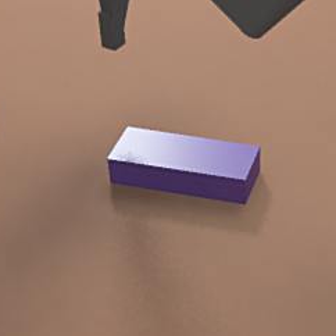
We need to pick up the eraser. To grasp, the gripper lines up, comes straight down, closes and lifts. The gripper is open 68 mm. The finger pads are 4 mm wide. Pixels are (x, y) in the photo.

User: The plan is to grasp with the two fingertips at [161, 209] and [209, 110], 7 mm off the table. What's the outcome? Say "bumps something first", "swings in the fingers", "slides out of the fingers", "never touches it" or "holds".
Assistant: holds
